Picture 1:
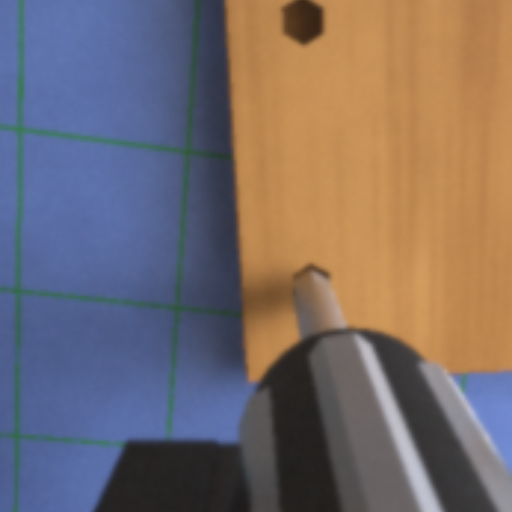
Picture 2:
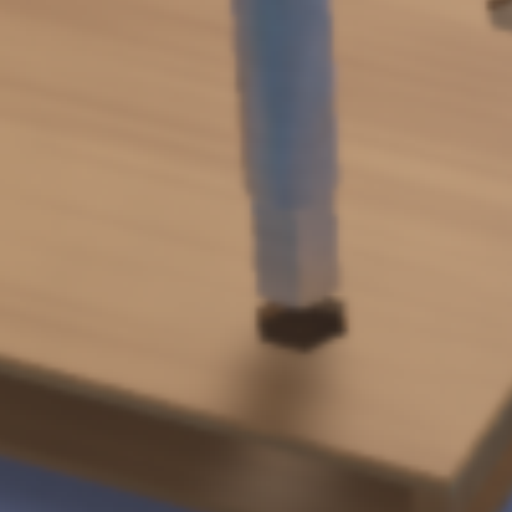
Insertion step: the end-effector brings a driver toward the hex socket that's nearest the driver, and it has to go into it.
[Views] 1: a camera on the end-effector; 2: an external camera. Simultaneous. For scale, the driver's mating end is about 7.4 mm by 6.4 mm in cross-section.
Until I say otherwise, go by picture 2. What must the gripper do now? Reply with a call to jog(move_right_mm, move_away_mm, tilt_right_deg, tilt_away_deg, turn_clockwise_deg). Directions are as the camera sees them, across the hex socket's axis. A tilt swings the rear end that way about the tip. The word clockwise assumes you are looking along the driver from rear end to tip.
jog(0.1, 0.3, 0, 0, 0)
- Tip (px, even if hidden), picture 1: (311, 289)
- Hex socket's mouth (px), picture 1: (311, 284)
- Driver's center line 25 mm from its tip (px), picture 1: (321, 325)
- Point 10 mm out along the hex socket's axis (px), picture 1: (315, 297)
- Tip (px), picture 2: (297, 283)
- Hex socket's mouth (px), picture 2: (301, 320)
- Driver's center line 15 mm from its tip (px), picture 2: (288, 127)
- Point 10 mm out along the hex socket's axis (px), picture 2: (295, 219)
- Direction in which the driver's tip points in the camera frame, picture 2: [0.03, 0.74, 0.67]
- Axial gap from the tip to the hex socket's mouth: 3.9 mm
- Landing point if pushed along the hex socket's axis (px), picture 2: (300, 322)
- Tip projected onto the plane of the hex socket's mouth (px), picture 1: (310, 284)
